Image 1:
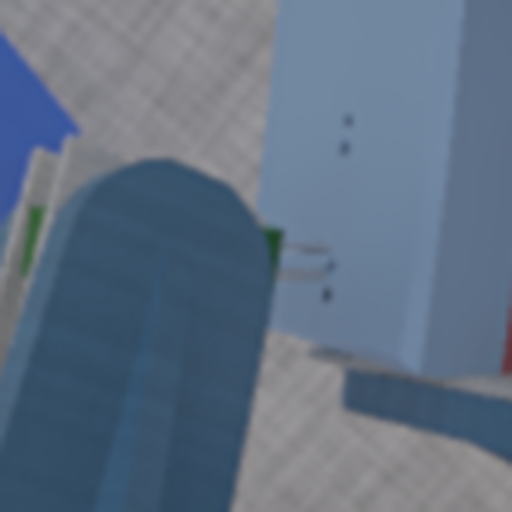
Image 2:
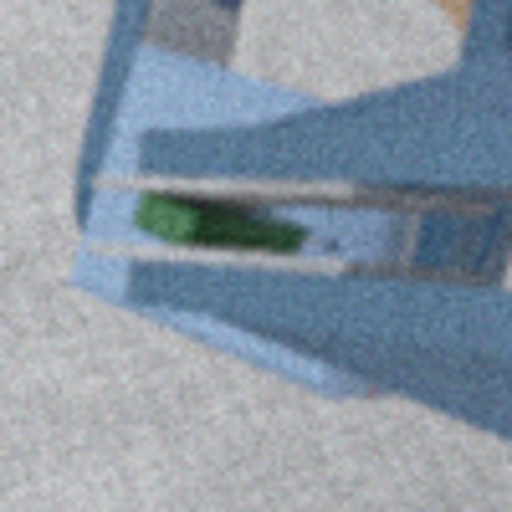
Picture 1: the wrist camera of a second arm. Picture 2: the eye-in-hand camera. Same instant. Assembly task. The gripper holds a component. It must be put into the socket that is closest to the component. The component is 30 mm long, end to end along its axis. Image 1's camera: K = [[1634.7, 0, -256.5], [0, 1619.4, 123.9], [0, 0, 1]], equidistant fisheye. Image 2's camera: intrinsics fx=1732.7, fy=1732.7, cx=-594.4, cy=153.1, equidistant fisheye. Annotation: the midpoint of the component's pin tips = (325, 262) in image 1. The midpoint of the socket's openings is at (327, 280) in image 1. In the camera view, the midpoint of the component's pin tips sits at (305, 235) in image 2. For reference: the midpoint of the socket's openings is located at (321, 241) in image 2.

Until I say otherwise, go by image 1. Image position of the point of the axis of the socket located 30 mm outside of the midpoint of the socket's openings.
(39, 264)

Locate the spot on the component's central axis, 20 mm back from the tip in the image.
(138, 251)

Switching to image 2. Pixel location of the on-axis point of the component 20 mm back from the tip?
(215, 225)

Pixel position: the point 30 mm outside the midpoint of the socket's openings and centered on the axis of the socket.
(181, 223)

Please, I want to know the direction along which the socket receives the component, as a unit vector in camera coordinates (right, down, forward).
[0.82, 0.09, 0.57]

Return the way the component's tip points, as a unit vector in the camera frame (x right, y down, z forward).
[0.82, 0.08, 0.57]

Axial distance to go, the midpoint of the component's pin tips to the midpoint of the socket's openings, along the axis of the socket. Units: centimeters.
0.06 cm

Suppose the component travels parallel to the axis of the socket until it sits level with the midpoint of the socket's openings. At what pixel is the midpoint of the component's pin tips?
(307, 236)

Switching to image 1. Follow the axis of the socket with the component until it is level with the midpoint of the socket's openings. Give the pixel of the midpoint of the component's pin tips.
(330, 262)

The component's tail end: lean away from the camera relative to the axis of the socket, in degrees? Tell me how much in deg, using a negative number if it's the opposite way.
+0.4

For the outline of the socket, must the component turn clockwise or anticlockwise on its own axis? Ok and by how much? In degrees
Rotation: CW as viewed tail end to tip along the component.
Hard to tell from this view: probably between 2.0° clockwise and 32.0° anticlockwise. A closer look or another angle would help.

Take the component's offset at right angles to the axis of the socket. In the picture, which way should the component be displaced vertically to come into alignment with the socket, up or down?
Down

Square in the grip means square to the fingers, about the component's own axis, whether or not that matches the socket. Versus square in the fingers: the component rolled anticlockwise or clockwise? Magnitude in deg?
Unclear from this view: probably between 43.0° clockwise and 9.0° clockwise. I'd look again from closer, or from another side.
